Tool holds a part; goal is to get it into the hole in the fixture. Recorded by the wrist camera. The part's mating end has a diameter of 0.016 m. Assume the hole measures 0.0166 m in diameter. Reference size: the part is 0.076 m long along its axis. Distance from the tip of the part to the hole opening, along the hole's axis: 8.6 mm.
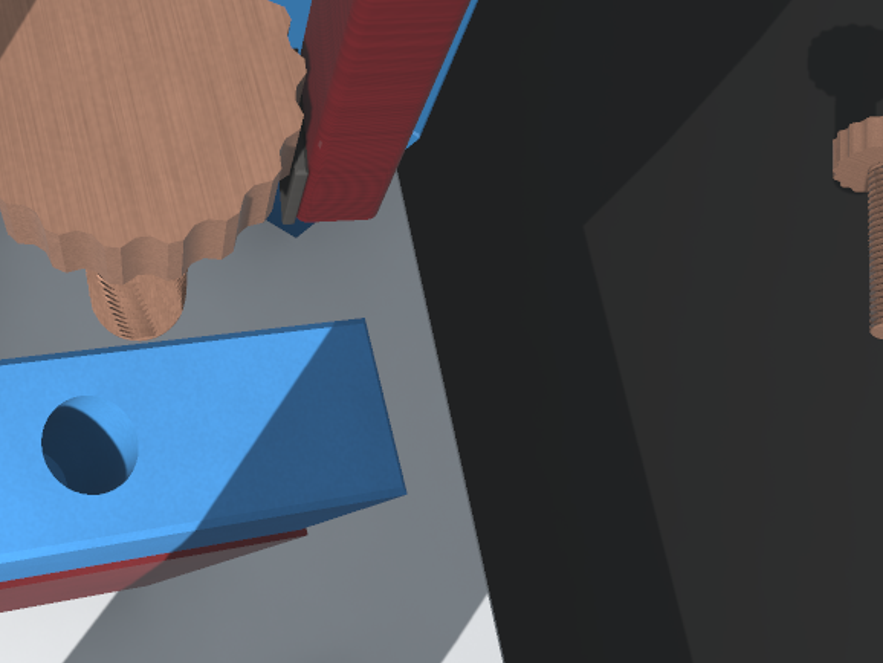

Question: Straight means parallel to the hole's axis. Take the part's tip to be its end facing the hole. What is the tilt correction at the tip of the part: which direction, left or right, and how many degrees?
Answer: Left, 19°
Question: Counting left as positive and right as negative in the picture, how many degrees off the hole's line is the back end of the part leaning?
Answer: 19°
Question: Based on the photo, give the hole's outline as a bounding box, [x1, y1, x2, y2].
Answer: [41, 395, 138, 494]
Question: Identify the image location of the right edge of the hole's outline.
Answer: [138, 447]
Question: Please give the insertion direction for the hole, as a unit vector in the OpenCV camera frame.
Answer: [-0.30, 0.27, 0.91]
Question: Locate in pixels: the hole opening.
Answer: [90, 444]
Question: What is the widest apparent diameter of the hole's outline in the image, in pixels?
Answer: 101 px
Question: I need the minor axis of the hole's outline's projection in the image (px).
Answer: 95 px
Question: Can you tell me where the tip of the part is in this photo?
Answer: [138, 296]
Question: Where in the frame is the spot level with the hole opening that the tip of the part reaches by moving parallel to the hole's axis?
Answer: [122, 312]
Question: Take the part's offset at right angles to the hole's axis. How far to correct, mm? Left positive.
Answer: 6 mm
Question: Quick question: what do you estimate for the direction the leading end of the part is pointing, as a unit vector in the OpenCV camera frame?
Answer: [0.02, 0.27, 0.96]
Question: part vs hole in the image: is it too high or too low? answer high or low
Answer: high
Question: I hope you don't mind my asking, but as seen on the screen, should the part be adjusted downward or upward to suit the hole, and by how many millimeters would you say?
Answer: Downward, 23 mm
